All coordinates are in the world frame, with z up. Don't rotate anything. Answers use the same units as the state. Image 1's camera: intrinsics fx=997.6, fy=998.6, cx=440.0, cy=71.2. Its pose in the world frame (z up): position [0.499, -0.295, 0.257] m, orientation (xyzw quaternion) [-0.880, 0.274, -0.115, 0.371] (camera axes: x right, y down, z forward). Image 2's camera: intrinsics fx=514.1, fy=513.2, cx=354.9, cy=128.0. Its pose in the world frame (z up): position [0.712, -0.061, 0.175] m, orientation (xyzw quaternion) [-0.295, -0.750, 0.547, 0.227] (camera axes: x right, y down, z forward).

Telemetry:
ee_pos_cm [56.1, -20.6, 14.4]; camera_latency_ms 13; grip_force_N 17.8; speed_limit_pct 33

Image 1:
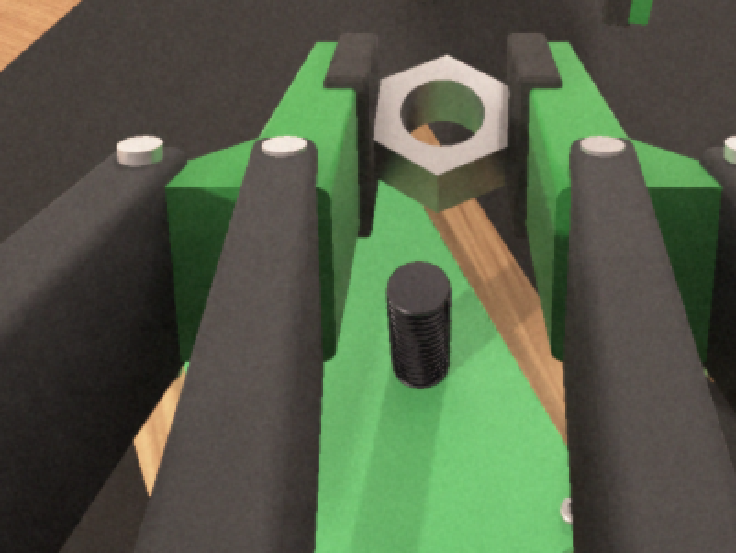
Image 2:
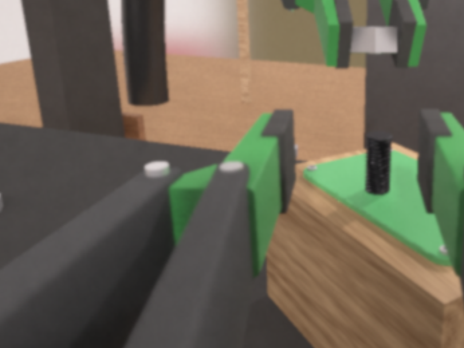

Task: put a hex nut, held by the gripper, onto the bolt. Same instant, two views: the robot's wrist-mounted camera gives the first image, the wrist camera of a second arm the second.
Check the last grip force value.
17.8 N
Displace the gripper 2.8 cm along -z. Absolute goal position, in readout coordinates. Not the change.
[56.1, -20.6, 11.6]
